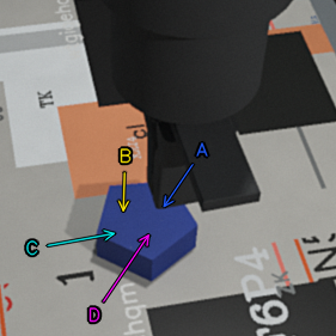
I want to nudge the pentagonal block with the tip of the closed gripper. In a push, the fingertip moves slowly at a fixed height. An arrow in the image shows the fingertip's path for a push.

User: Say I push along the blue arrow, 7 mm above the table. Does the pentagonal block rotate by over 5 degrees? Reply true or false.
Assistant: false
